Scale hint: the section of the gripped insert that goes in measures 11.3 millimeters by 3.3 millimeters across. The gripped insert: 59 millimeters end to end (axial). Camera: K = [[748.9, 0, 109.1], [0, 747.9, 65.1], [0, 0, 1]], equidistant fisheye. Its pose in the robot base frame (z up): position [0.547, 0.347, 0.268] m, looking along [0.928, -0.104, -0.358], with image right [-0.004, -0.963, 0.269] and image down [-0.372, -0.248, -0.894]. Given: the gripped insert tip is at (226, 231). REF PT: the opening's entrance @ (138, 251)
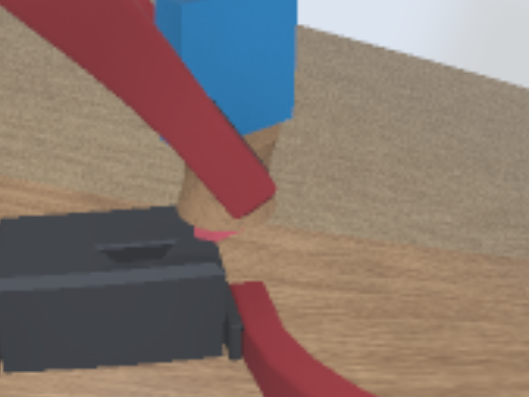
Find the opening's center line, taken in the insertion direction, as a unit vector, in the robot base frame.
[0.00, -0.32, -0.95]
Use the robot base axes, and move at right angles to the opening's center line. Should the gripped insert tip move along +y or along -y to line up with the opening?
+y
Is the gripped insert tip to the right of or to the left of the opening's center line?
Right
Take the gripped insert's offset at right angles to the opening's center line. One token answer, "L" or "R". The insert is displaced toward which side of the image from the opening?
R
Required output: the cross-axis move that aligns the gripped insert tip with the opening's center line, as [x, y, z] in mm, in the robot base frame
[0.2, 14.6, -5.0]
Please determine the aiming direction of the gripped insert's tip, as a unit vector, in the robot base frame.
[0.00, -0.32, -0.95]
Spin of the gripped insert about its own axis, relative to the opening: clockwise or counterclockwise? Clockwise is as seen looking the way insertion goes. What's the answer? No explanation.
Counterclockwise
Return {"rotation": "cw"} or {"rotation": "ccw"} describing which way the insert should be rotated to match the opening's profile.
{"rotation": "cw"}
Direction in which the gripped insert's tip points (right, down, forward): [0.06, 0.93, 0.37]
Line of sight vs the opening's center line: 54°
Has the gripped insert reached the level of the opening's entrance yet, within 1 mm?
No
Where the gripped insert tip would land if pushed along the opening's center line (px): (225, 246)
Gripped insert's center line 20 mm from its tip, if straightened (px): (227, 129)
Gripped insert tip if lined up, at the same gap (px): (137, 236)
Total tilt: 0°
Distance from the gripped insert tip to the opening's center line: 1.5 cm
